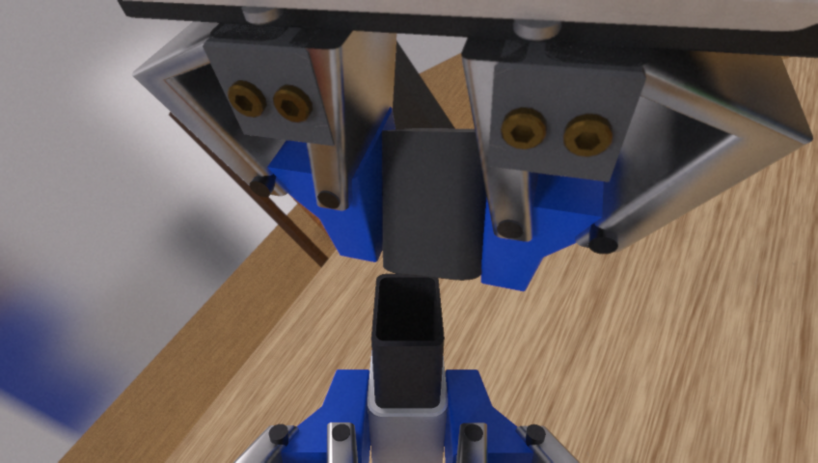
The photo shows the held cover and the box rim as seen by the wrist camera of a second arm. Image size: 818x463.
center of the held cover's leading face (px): (442,255)
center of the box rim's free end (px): (407,306)
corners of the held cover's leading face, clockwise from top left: (376,271), (417,236), (496,242), (478,283)
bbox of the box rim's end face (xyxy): [370, 273, 445, 346]
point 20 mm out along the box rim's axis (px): (407,244)
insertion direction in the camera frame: [0.00, 0.84, 0.55]
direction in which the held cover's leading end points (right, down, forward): [-0.01, 0.97, 0.25]
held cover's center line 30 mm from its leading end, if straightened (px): (449,139)
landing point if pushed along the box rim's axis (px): (439,304)
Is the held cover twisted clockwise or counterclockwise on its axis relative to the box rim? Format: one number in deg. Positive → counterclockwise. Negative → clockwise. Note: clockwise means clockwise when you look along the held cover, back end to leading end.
-17.8
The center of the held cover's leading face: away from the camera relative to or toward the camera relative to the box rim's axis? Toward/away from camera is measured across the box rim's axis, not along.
away
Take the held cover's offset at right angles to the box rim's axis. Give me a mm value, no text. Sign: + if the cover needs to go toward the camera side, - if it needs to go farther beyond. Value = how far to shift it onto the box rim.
1.2
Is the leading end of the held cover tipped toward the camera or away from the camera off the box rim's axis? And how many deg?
toward, 18.9°
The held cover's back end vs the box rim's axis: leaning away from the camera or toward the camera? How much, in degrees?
away, 18.9°
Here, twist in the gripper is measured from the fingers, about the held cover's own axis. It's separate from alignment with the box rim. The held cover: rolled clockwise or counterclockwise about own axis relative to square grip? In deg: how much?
clockwise, 0.9°
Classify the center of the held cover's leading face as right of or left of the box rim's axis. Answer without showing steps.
right
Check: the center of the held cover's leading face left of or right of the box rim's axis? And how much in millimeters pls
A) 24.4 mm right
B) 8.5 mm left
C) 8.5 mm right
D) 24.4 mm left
C
